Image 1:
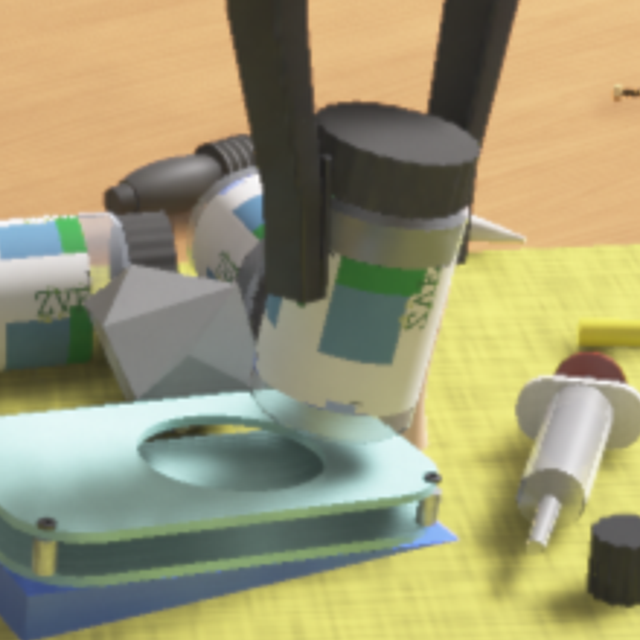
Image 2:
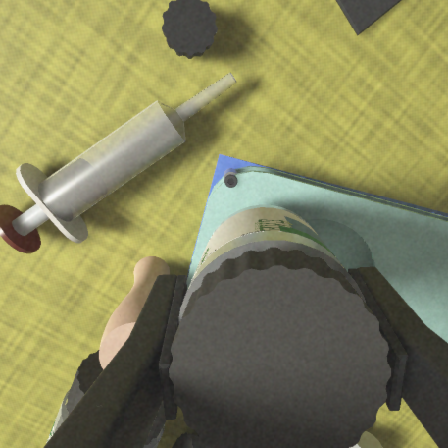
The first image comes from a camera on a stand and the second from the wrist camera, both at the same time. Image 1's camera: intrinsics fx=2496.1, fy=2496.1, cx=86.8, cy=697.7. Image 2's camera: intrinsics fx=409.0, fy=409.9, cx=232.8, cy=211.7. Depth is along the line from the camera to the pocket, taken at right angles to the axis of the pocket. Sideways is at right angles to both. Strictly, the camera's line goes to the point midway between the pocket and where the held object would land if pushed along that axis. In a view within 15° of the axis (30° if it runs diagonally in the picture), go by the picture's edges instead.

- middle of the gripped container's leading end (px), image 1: (327, 409)
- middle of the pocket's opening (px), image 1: (231, 451)
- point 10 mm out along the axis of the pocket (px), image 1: (235, 410)
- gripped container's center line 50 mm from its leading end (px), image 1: (381, 199)
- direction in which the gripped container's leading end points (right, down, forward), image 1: [-0.18, 0.83, 0.52]
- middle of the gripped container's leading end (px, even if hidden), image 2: (263, 262)
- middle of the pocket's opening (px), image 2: (314, 278)
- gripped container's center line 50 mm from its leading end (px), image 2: (273, 331)
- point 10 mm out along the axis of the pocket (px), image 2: (320, 290)
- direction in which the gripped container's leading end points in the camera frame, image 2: [0.04, -0.15, 0.99]
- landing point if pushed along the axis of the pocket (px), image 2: (261, 251)
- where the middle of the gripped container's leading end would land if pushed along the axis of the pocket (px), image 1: (322, 450)
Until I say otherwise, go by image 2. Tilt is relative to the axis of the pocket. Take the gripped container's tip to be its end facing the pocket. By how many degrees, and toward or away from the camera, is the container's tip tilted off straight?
7 degrees, away from the camera.
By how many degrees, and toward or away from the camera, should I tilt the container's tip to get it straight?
7 degrees, toward the camera.
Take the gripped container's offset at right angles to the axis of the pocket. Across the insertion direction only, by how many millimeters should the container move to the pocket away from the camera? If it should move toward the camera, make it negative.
+16.0 mm
